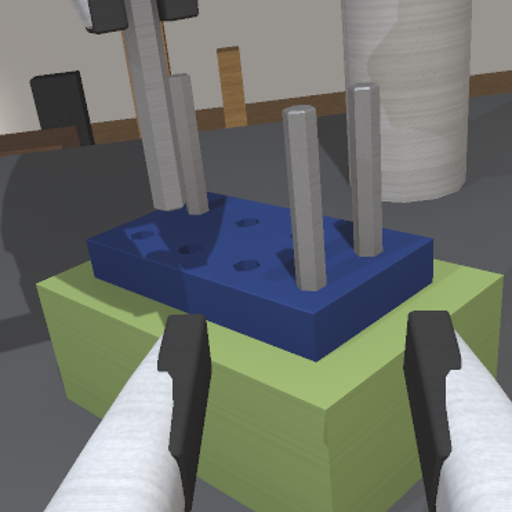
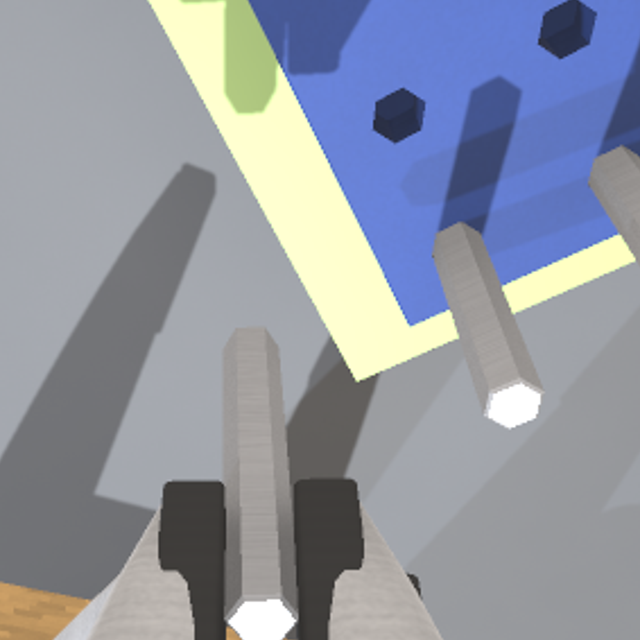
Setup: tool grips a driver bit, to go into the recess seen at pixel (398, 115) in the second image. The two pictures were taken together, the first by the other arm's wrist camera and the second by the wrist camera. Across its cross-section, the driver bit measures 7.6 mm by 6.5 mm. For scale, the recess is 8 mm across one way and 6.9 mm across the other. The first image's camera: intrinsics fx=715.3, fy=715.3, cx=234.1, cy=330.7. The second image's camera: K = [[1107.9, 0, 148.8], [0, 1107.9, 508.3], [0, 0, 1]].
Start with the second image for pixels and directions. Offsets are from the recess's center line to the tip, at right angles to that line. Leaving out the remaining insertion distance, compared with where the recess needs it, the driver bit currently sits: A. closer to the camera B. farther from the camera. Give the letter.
B
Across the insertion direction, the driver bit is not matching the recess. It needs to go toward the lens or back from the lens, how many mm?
Toward the lens, 15.9 mm.
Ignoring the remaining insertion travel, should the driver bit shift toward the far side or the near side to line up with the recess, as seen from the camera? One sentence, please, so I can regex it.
It should shift toward the near side.
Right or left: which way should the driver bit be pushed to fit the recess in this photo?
It should be pushed to the right.
